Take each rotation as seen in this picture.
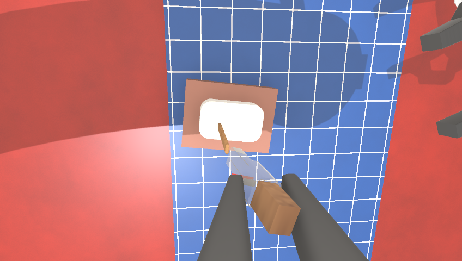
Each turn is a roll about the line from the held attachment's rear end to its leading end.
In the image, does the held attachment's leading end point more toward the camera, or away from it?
away
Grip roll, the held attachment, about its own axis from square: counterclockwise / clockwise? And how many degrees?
clockwise, 17°
